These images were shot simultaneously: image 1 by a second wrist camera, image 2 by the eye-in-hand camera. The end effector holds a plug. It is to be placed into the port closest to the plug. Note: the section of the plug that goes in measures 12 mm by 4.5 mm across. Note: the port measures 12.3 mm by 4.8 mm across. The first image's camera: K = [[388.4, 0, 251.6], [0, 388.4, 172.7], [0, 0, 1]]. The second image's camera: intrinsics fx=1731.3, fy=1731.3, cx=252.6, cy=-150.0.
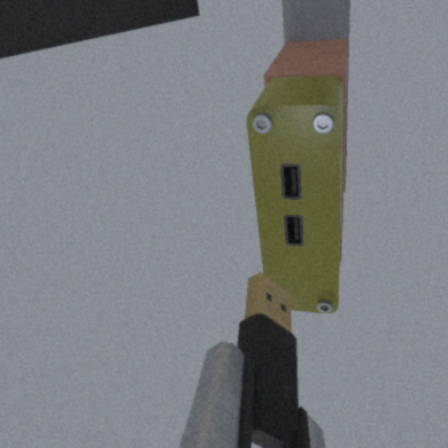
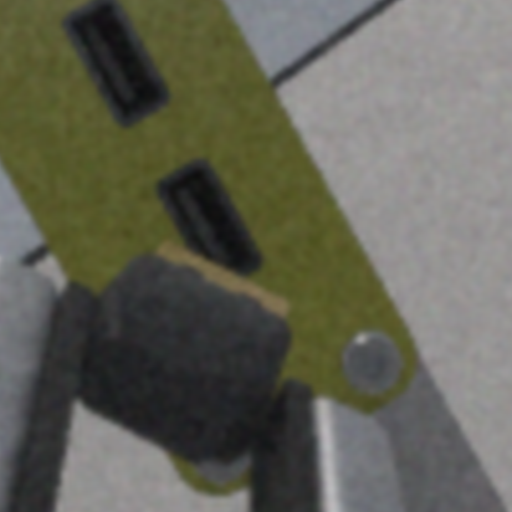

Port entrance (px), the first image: (291, 182)
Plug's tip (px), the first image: (269, 286)
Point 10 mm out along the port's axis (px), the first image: (287, 197)
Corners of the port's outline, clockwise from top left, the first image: (283, 166), (297, 166), (298, 197), (285, 196)
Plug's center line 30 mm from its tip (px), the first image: (265, 415)
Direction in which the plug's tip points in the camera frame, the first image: [0.07, -0.61, 0.79]
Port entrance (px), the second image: (209, 224)
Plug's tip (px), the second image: (217, 295)
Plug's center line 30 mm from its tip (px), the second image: (165, 383)
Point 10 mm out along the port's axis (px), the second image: (216, 245)
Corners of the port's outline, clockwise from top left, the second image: (163, 187), (201, 165), (255, 261), (217, 283)
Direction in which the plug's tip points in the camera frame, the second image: [0.10, 0.05, 0.99]
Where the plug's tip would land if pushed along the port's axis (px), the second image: (188, 190)
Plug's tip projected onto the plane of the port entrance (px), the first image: (292, 193)
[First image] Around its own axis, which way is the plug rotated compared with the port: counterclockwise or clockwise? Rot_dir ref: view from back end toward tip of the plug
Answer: Counterclockwise
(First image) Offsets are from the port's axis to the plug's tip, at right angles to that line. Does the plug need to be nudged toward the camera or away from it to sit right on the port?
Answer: Toward it
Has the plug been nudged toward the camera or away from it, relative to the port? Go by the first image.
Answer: Away from it
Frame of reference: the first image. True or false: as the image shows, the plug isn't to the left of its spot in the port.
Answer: True
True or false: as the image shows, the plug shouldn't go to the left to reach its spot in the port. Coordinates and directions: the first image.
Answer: False
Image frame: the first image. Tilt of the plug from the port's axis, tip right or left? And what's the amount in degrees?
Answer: Left, 10 deg
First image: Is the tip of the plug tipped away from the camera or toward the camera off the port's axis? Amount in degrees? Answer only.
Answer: Toward, 6 deg
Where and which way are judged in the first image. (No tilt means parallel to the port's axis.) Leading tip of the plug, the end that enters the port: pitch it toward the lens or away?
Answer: Away
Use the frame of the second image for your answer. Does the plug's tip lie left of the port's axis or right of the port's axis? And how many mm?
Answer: Left, 2 mm
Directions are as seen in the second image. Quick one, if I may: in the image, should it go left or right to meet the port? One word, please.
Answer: right
